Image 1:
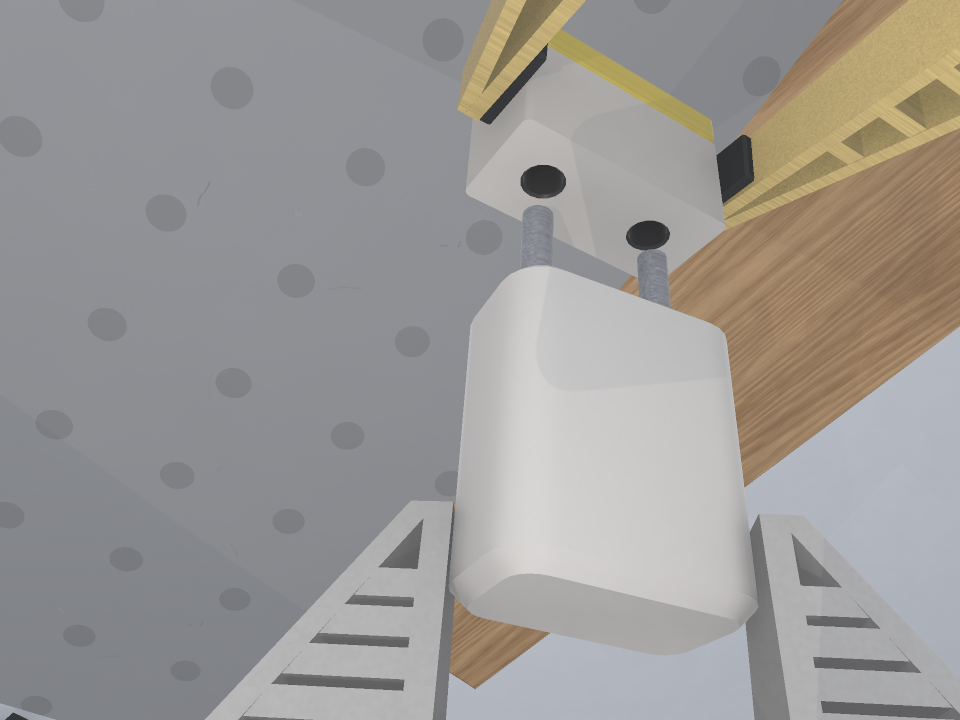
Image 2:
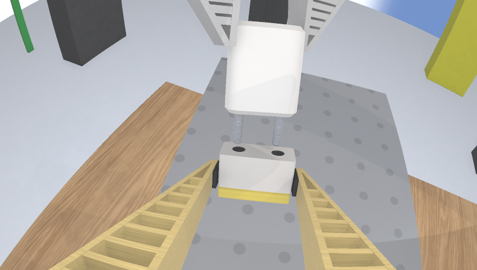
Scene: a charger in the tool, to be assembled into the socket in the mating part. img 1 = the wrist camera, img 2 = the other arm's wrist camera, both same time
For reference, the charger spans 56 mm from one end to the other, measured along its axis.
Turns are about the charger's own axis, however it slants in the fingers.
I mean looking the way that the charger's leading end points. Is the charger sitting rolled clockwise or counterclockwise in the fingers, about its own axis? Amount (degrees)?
Clockwise, 26.9 deg
